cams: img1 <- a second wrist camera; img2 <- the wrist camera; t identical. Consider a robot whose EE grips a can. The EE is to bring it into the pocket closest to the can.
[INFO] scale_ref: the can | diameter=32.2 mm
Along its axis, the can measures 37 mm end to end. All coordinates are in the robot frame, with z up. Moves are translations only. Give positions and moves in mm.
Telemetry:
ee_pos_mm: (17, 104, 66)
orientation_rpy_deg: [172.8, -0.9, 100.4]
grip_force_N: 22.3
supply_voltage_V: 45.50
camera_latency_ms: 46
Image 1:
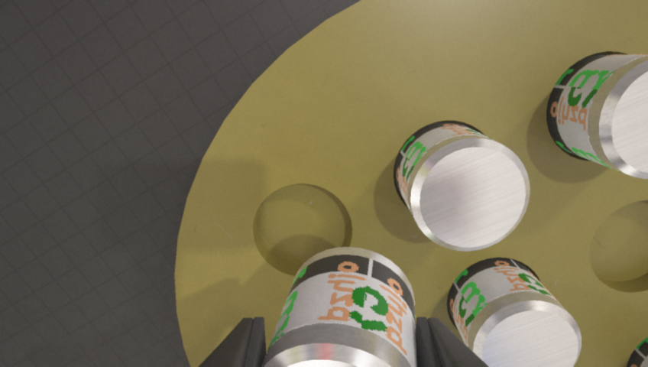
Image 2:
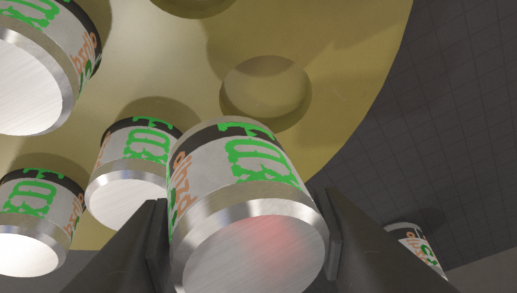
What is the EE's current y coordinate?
104 mm
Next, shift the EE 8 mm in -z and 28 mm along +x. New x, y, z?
(45, 104, 58)
